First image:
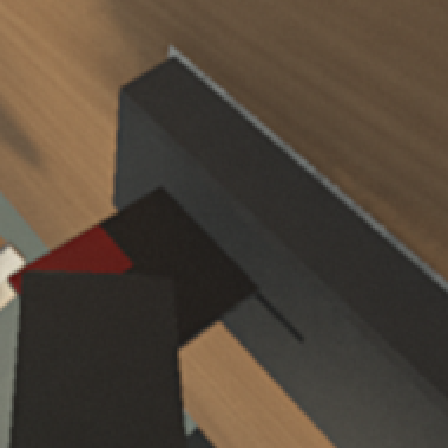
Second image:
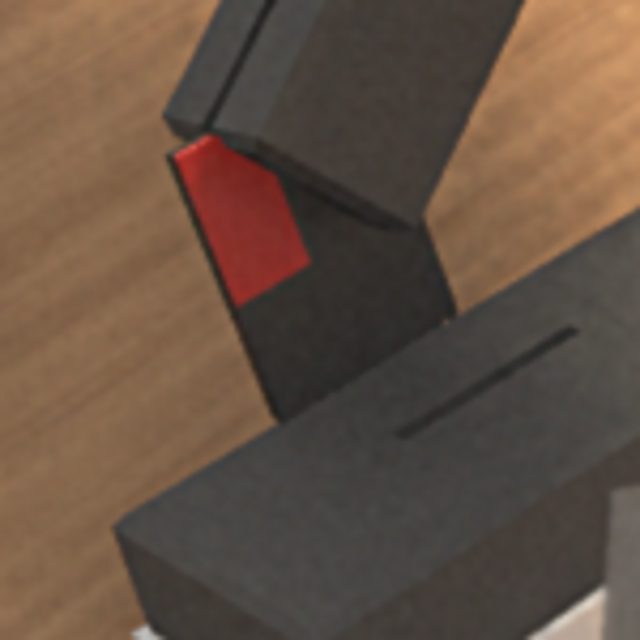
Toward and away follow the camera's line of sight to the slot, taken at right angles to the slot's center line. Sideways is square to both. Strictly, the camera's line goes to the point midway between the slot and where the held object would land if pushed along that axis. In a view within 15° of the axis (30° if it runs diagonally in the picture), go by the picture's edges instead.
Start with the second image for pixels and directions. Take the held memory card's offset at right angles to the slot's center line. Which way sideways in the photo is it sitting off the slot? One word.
left
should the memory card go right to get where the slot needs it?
yes
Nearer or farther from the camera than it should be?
farther
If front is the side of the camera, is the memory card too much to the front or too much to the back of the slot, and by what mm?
Too much to the back, 4 mm.
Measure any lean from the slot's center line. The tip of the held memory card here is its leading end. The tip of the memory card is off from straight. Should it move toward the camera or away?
away
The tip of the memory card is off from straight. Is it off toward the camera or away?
toward
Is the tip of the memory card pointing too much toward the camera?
Yes
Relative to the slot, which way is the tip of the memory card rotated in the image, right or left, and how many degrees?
Right, 4 degrees
